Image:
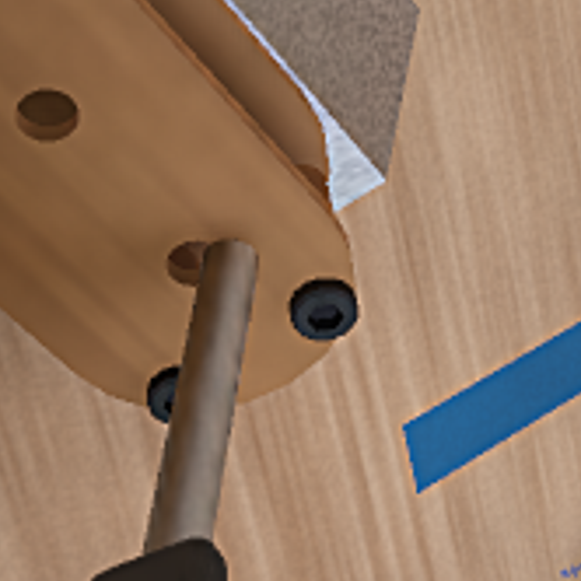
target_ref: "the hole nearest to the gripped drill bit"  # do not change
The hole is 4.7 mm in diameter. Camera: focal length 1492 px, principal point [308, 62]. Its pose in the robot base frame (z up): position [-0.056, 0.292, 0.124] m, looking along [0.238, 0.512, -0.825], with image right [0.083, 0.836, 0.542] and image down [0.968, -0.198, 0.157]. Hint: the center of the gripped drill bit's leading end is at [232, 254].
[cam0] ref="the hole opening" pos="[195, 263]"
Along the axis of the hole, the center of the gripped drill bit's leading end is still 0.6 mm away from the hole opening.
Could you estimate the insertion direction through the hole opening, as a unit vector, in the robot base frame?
[-0.32, 0.44, -0.84]
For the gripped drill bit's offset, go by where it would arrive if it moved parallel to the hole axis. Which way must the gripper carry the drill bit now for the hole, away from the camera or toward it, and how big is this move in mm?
Away from the camera, 1.0 mm.
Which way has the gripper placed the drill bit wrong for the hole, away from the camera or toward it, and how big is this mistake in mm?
Toward the camera, 1.0 mm.
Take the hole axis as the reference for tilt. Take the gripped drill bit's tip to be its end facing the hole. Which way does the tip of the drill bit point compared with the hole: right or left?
Right
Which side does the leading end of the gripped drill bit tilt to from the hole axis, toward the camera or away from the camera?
Toward
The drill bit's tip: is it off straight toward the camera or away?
Toward, by 8°.
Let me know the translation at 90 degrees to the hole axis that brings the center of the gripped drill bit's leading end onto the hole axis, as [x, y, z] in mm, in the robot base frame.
[1.0, -2.5, -1.7]
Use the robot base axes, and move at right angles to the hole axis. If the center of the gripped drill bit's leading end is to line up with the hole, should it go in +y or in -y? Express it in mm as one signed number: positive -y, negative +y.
2.5
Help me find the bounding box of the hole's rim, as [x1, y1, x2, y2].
[166, 240, 224, 286]
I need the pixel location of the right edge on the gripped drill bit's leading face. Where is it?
[254, 255]
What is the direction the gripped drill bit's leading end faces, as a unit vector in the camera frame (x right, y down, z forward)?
[0.10, -0.65, 0.75]
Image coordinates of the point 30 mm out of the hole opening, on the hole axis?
[221, 570]
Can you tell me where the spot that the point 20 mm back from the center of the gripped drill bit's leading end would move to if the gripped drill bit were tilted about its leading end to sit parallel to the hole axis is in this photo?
[254, 442]
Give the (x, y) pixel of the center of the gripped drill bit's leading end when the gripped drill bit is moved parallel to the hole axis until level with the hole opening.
[231, 249]
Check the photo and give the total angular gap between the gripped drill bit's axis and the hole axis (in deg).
15 deg
